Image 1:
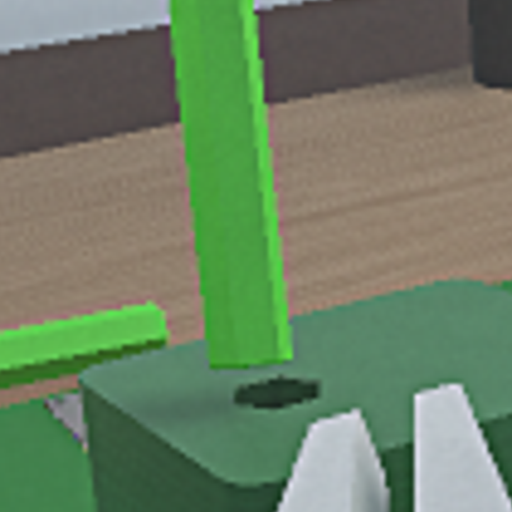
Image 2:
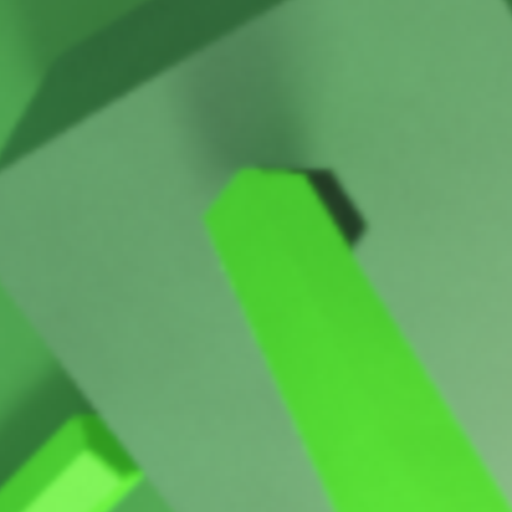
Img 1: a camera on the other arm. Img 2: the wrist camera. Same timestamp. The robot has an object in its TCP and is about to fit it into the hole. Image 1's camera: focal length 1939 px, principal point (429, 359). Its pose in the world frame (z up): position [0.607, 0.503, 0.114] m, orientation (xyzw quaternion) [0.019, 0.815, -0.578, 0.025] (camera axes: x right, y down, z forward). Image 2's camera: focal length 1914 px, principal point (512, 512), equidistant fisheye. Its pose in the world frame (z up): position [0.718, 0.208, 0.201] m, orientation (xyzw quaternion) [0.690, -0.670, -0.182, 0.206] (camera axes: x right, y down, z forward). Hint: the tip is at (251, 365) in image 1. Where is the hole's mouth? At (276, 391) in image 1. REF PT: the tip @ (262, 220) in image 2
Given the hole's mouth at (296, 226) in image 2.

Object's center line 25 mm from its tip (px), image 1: (233, 199)
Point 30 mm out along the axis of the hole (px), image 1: (258, 201)
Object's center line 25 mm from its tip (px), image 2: (311, 313)
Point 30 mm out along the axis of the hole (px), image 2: (272, 354)
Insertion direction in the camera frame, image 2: [-0.03, -0.53, 0.85]
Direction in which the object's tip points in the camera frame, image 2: [-0.30, -0.47, 0.83]
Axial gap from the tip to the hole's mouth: 5.5 mm
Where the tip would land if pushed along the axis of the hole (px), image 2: (267, 200)
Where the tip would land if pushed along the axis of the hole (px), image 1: (254, 399)

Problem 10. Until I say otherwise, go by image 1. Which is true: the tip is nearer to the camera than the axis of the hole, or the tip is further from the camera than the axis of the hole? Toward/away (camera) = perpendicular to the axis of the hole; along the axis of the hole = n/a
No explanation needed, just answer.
Nearer

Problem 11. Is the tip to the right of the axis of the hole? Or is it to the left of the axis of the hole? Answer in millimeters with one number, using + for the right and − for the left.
-3.4

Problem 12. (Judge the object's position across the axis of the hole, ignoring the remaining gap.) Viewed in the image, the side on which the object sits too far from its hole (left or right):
Left

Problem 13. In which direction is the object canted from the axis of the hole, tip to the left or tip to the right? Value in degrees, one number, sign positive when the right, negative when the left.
1

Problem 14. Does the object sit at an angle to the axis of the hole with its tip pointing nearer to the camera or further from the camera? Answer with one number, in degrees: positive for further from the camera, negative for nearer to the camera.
-16

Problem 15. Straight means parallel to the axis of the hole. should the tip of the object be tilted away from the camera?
yes

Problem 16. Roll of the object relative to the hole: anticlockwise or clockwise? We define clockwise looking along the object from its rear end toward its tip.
Clockwise
